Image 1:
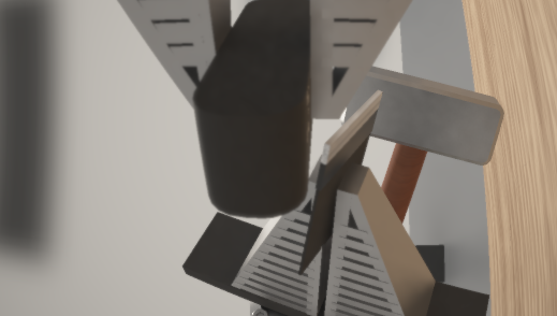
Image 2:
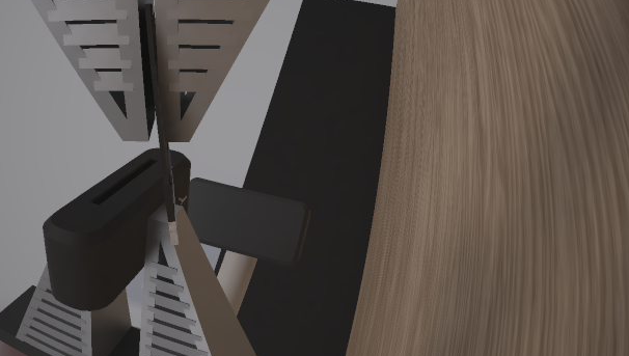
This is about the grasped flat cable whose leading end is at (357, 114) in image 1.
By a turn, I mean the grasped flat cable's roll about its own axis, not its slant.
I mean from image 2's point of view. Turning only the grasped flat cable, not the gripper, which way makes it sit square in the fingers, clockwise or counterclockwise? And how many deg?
clockwise, 7.0°
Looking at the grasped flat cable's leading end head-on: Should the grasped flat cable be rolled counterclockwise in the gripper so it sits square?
yes
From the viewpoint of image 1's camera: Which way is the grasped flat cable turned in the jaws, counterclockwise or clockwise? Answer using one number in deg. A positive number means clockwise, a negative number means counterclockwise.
7.0
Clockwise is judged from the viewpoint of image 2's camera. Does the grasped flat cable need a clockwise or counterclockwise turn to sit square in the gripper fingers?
clockwise
